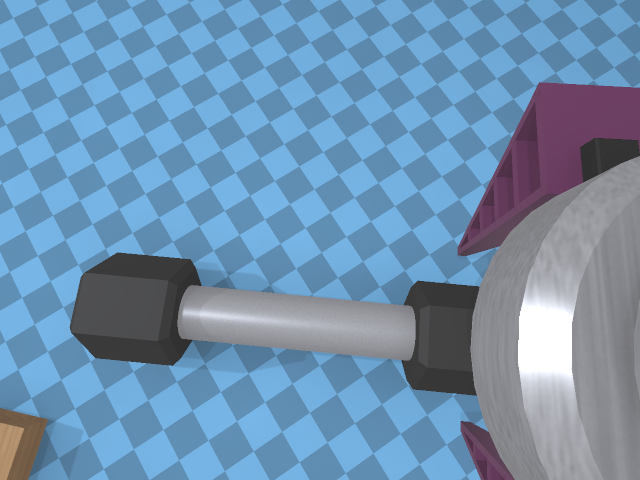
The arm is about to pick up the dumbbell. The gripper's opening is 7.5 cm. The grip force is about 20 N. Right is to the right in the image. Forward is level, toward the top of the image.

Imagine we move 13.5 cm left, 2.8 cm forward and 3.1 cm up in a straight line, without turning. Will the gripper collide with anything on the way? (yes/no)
no
